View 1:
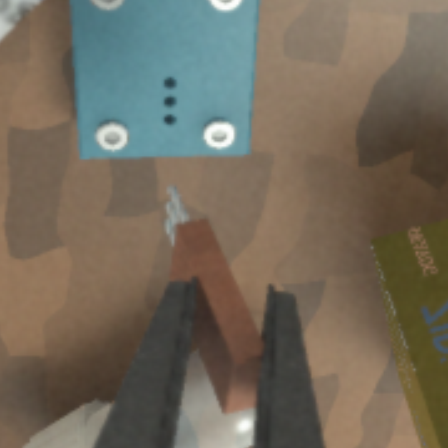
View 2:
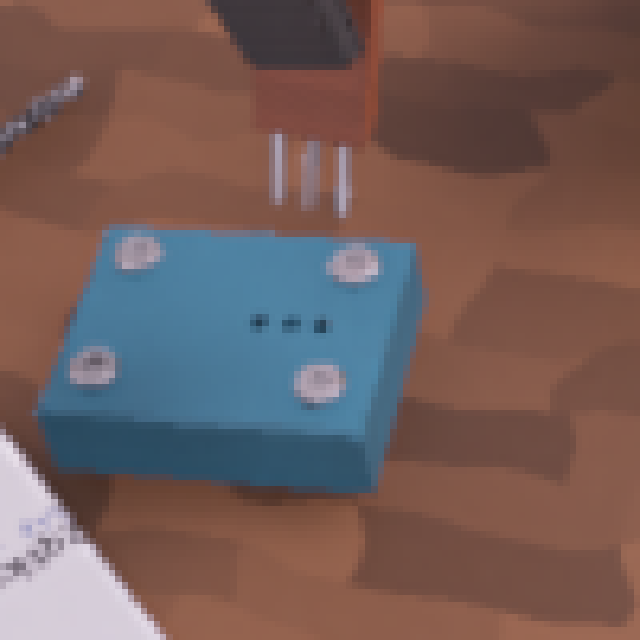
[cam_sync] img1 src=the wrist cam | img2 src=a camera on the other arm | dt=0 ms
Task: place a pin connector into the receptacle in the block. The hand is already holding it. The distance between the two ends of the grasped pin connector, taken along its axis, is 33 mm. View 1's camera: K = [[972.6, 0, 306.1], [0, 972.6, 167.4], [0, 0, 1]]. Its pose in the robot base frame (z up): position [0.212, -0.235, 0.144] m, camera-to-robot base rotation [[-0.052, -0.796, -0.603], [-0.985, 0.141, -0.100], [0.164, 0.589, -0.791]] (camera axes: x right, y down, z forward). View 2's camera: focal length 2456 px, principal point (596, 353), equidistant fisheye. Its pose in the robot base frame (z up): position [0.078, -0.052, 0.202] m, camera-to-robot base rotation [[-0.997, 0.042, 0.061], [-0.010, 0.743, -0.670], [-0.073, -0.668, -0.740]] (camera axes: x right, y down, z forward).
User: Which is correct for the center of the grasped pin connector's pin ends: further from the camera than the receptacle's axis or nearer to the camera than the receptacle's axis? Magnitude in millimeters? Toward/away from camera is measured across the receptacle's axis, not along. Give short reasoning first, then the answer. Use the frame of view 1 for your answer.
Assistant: View 1: tip at (169, 205), receptacle at (169, 102)
View 2: tip at (309, 204), receptacle at (289, 323)
Let g be the gap along the axis, d the offset away from view 1's camera, and s the offset to the right in view 1
s ≈ -1.5 mm
In view 1 it looks 15.1 mm out along the axis: 0.54 g + 0.84 d + 0.01 s = 15.1
In view 2 it looks 11.2 mm out along the axis: 0.7 g - 0.23 d + 0.68 s = 11.2
Solving: g = 19.3 mm, d = 5.6 mm
Answer: 5.6 mm further
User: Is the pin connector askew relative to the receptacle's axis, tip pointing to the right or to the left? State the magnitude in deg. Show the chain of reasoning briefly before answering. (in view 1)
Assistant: Tip at (169, 205)
30 mm back along its center line: (238, 367)
If it were straight, that would be at (182, 355)
The difference has a component of 55.1 px to the right
At about 8.0 px/mm, that's 55.1 / 8.0 = 6.9 mm
Its back end leans asin(6.9 / 30) = 13° that way, so its tip points to the left
Answer: 13 degrees left
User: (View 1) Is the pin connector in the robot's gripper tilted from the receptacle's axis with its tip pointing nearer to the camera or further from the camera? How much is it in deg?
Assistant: 9 degrees nearer
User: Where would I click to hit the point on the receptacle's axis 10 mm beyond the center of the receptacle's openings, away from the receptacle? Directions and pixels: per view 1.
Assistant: (173, 137)
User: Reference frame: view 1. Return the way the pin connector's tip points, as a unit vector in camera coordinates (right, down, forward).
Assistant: [-0.38, -0.67, 0.63]
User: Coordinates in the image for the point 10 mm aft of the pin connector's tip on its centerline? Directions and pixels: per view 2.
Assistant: (313, 119)
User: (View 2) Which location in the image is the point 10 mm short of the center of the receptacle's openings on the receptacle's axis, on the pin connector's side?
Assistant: (274, 258)
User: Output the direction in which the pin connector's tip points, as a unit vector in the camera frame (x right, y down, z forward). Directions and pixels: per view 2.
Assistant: [-0.10, 0.81, 0.57]
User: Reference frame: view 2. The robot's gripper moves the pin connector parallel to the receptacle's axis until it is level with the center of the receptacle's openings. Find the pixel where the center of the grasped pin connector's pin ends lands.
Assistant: (338, 333)
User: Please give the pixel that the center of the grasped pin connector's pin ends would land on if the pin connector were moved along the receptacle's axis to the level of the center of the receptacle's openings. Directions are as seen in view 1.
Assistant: (163, 131)
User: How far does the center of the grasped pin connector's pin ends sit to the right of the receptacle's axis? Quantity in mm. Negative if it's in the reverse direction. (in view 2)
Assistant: 4.9
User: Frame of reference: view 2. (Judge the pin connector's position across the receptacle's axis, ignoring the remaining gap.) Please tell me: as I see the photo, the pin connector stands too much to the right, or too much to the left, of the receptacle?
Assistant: Too much to the right
